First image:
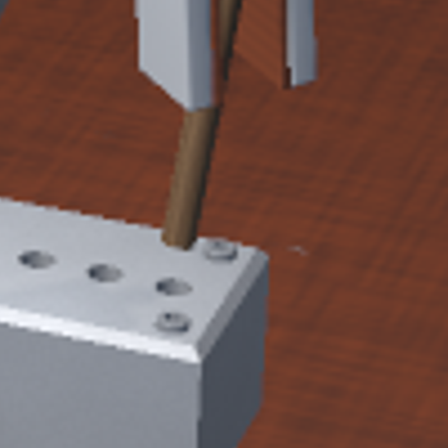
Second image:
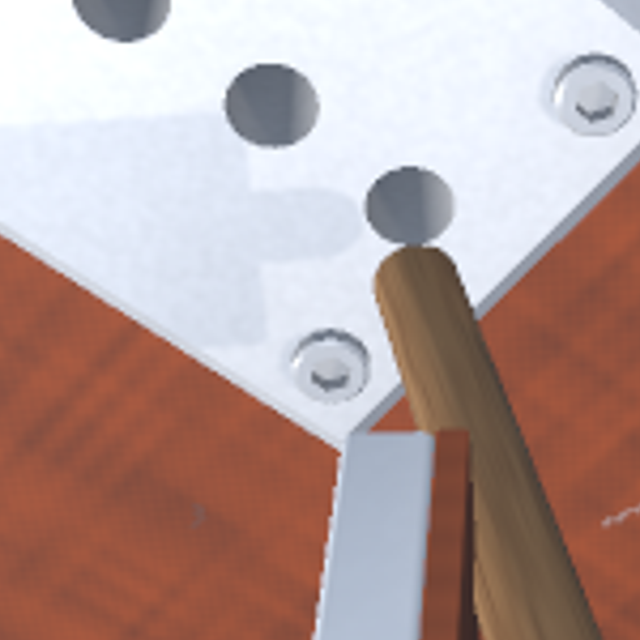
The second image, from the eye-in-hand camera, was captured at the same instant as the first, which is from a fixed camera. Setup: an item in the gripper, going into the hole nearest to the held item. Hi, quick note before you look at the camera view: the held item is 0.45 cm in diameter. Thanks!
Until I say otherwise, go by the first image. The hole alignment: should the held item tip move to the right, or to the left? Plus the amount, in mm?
0.3 mm left

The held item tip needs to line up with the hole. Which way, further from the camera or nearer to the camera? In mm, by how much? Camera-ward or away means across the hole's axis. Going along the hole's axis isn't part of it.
0.6 mm further
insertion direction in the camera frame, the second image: [-0.11, -0.56, 0.82]
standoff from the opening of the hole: 6.9 mm

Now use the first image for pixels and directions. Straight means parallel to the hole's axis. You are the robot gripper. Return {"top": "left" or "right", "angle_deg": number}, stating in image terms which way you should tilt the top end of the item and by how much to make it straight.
{"top": "left", "angle_deg": 7.3}

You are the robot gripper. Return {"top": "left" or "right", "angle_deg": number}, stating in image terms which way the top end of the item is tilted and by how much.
{"top": "right", "angle_deg": 7.3}
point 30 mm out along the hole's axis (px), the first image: (184, 81)
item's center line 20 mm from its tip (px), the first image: (205, 103)
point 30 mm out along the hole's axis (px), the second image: (434, 551)
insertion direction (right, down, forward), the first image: [0.00, 0.95, 0.32]
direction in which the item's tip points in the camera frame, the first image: [-0.13, 0.95, 0.27]
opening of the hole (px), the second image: (410, 206)
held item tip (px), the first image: (178, 242)
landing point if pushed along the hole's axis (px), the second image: (411, 217)
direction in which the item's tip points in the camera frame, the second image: [-0.25, -0.55, 0.80]
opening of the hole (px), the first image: (173, 287)

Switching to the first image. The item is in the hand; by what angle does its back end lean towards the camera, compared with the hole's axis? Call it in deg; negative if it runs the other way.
-3.9

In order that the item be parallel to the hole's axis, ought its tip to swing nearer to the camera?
no
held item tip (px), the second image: (415, 282)
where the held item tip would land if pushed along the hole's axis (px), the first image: (175, 289)
